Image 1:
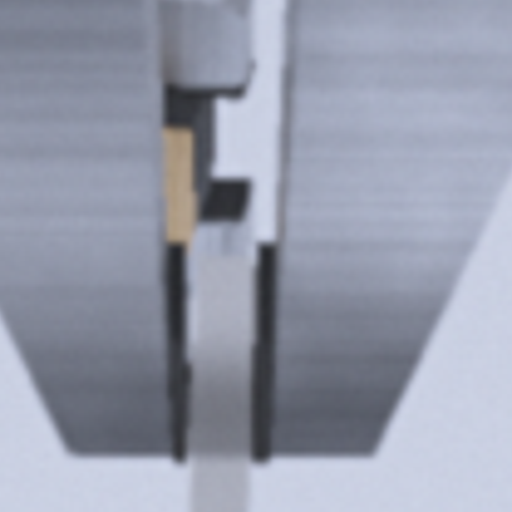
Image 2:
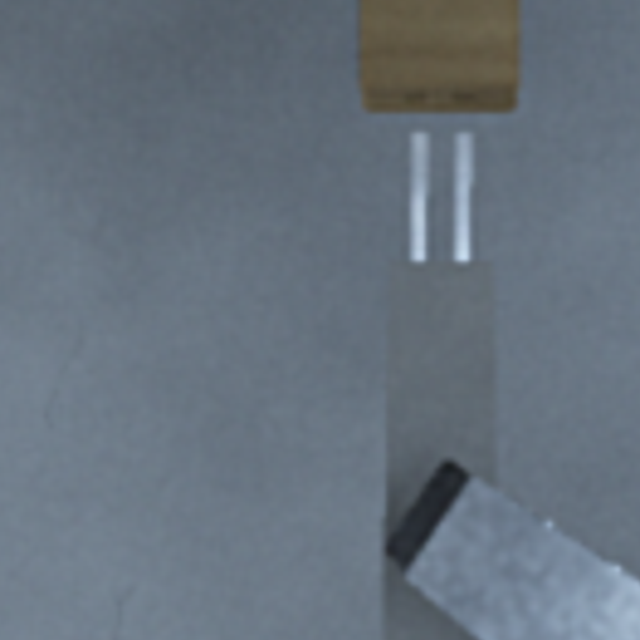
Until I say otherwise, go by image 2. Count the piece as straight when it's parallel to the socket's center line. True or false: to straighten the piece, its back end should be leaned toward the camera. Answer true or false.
true
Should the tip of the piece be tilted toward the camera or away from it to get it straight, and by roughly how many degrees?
Away from the camera, 6°
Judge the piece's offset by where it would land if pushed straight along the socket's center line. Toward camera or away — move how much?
7 mm toward the camera.
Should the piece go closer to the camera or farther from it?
Closer
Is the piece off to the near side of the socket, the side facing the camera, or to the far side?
far
